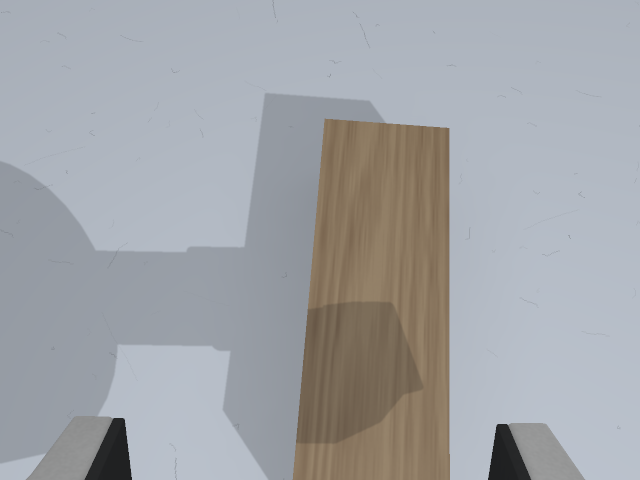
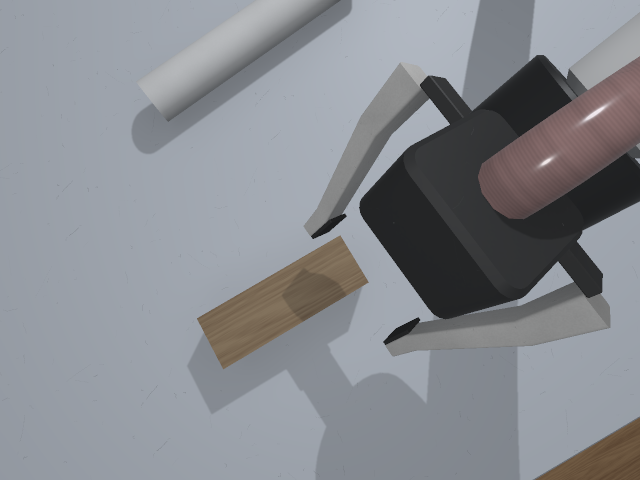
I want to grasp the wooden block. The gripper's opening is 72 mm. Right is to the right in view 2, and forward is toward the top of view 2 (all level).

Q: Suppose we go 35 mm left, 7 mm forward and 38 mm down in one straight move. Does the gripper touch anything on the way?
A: No.
